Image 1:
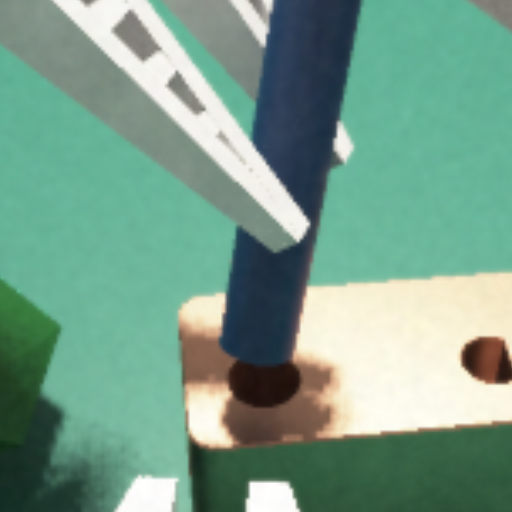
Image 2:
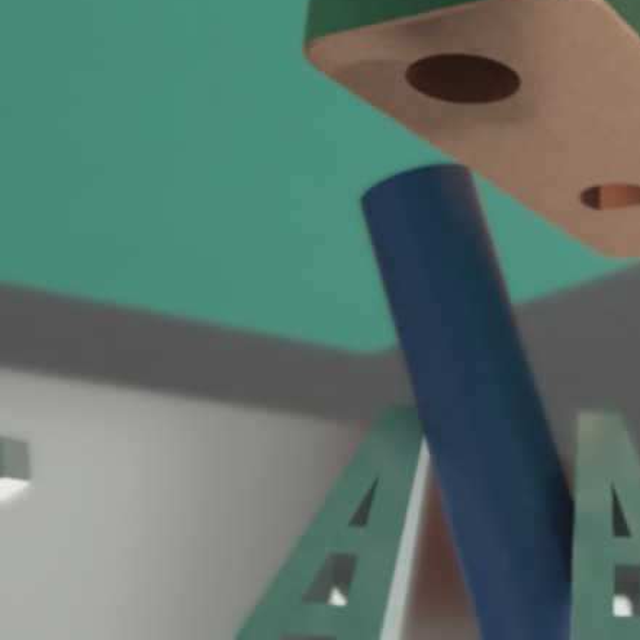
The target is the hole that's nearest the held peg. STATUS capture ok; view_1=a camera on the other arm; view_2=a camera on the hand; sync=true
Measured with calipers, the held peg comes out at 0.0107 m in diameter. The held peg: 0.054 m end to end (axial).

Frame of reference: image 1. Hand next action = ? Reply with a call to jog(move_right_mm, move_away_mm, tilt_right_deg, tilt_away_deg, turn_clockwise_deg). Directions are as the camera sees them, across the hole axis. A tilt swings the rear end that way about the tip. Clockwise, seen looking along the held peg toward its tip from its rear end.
jog(0.9, 3.5, -9, -18, 0)
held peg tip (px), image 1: [257, 345]
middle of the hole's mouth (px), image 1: [263, 379]
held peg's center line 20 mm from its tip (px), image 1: [280, 213]
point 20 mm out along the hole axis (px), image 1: [263, 281]
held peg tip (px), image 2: [416, 188]
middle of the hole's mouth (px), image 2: [463, 79]
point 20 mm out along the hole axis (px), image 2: [448, 282]
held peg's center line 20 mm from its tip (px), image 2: [476, 394]
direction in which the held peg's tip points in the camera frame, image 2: [-0.30, -0.91, 0.30]
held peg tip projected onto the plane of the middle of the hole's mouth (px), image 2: [425, 80]
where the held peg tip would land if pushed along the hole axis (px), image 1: [257, 397]

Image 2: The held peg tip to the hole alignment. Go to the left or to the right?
right
